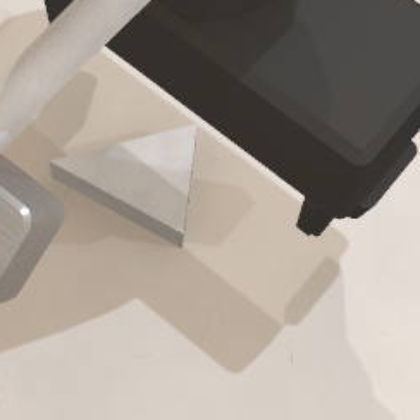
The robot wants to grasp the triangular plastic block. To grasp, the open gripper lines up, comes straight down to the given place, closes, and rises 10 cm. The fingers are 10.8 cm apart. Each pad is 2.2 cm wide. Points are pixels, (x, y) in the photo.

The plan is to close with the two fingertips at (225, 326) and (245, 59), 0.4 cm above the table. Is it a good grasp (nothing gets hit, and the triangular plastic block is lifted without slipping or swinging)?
No
